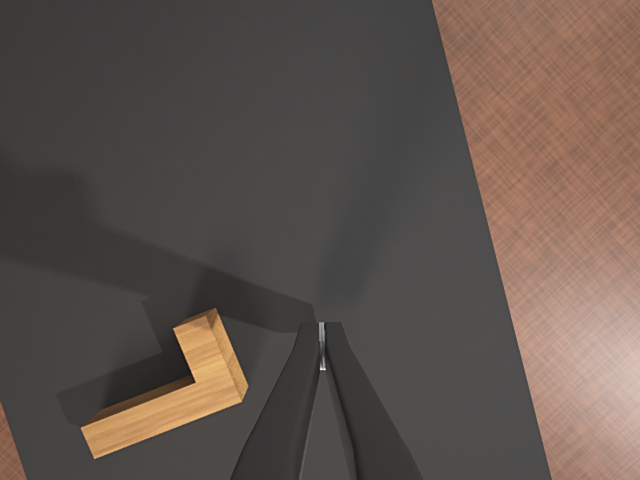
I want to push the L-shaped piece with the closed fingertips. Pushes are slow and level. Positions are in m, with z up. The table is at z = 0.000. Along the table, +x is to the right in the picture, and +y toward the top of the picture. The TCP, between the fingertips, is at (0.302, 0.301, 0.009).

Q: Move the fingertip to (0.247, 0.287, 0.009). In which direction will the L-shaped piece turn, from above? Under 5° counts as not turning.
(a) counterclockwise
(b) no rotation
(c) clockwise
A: a

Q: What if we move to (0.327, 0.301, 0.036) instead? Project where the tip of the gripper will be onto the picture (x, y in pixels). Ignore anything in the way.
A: (385, 358)

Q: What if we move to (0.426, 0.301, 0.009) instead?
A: (586, 335)
